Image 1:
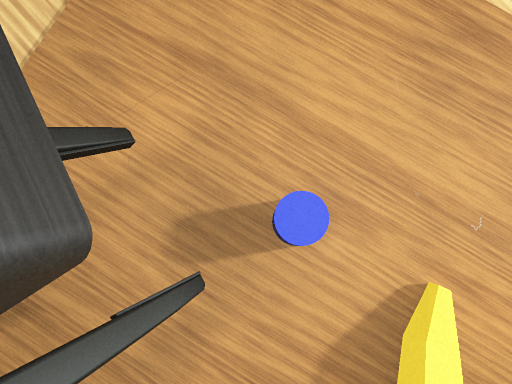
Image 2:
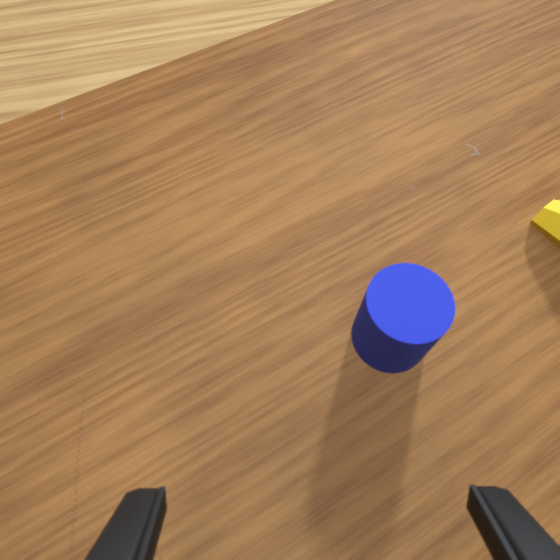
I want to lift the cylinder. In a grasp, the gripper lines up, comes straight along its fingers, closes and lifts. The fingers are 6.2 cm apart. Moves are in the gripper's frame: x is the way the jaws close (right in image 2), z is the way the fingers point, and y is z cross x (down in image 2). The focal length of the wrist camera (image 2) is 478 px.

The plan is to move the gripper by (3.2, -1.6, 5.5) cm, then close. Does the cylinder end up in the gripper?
Yes

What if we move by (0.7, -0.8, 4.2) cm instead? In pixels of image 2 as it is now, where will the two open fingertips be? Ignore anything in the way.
(218, 362) and (435, 362)

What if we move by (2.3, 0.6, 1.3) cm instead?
(276, 474) and (537, 473)

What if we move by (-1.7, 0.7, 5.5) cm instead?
(149, 387) and (344, 387)

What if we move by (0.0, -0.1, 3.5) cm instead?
(192, 398) and (417, 398)
